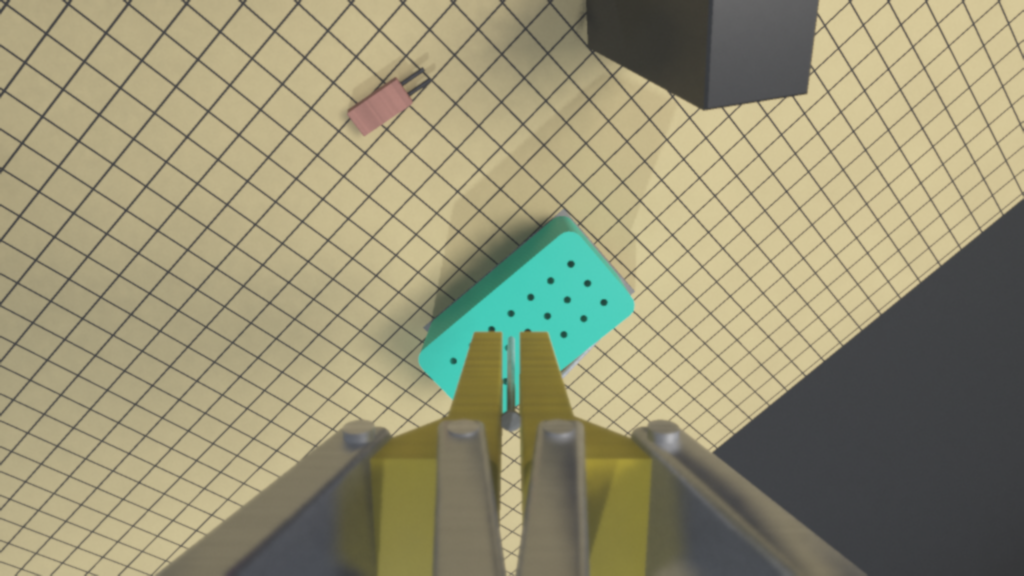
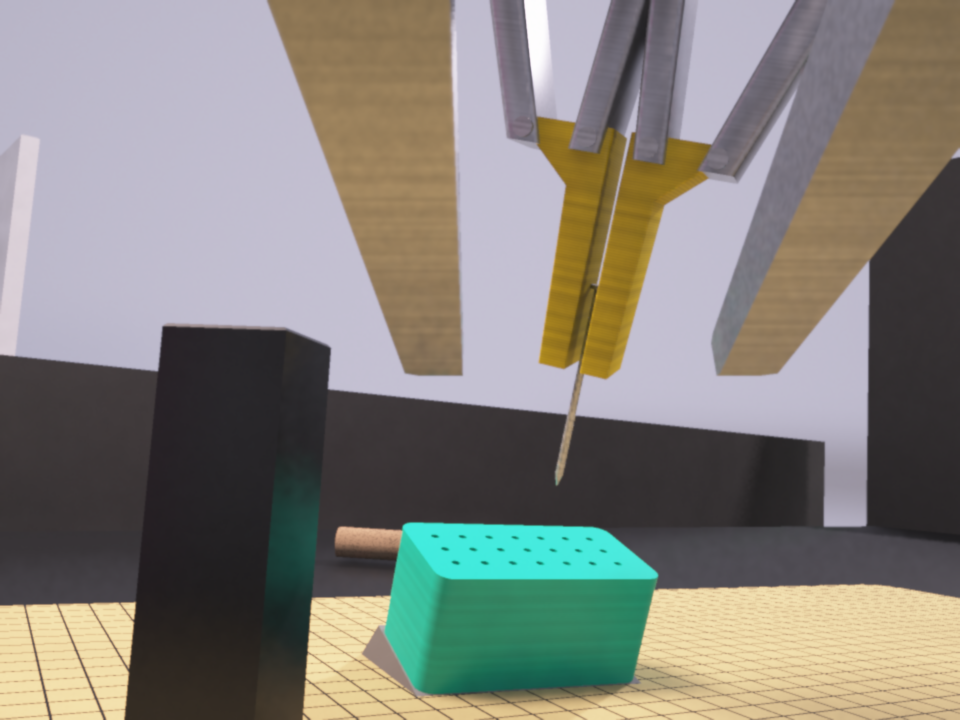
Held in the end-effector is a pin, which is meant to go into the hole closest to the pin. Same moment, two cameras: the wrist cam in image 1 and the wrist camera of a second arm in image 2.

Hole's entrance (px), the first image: (510, 313)
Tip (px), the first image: (510, 336)
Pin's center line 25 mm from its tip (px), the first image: (510, 371)
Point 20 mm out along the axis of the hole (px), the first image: (510, 335)
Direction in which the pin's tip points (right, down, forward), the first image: [0.00, -0.26, 0.97]
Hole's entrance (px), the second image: (540, 563)
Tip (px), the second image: (556, 485)
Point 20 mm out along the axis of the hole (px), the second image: (555, 489)
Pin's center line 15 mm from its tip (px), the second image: (568, 428)
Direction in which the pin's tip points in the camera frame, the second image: [-0.18, 0.97, 0.18]
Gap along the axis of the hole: 21.3 mm
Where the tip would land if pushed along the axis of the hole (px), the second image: (540, 563)
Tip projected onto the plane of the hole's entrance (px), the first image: (510, 312)
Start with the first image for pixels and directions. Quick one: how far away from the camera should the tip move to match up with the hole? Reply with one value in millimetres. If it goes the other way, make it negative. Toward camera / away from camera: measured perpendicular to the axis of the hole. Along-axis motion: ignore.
0.2
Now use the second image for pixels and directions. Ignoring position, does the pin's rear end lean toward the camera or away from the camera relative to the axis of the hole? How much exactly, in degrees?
0.0°
